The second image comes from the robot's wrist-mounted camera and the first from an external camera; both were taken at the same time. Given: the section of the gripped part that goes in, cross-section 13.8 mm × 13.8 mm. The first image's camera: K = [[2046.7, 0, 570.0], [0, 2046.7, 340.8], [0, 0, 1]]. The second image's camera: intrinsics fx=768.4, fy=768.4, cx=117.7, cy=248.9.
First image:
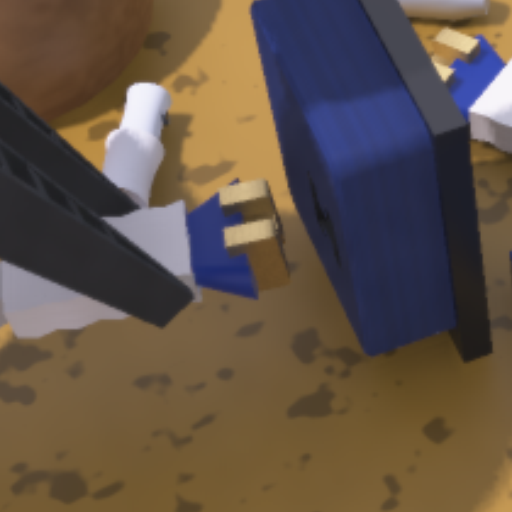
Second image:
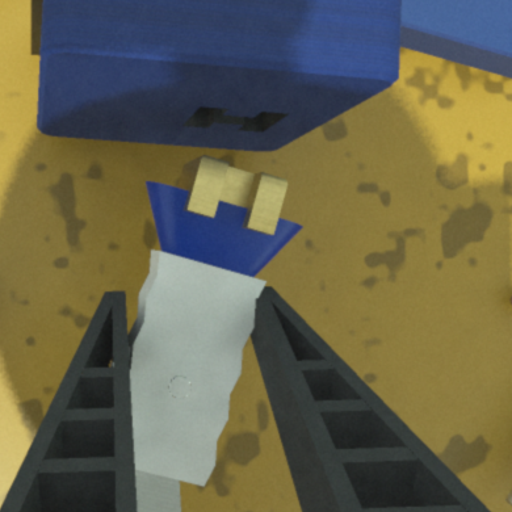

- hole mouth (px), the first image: [325, 221]
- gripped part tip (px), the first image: [279, 231]
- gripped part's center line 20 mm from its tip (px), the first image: [168, 255]
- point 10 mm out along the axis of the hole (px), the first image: [271, 240]
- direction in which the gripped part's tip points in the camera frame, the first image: [0.98, -0.22, 0.03]
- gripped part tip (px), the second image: [234, 170]
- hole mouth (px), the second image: [233, 120]
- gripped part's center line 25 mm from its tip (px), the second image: [191, 322]
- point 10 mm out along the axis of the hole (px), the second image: [230, 181]
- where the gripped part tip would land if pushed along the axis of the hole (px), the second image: [236, 118]
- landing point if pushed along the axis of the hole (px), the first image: [323, 216]
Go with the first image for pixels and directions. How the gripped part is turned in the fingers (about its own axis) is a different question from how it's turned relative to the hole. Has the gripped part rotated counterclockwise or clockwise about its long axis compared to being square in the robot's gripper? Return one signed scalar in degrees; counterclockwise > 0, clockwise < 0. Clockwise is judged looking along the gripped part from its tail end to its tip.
-6.9
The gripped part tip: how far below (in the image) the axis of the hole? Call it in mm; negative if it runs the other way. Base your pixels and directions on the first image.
-1.1
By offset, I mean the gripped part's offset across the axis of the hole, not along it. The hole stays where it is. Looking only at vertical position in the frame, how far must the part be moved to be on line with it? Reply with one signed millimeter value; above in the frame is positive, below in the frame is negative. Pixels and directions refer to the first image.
-1.1 mm
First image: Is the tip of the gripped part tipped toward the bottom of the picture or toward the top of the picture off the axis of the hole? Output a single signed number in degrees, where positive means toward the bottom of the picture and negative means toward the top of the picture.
6.5
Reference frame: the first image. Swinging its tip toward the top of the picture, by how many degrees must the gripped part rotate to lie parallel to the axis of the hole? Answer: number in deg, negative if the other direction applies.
6.5
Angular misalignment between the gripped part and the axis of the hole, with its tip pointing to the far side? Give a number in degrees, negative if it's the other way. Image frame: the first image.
-11.3
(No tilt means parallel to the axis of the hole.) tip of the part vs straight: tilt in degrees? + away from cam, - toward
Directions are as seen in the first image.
-11.3°
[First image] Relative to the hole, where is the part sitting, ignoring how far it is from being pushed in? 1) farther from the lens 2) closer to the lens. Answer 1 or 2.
2
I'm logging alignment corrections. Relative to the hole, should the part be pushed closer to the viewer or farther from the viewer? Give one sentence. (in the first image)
It should be pushed farther from the viewer.
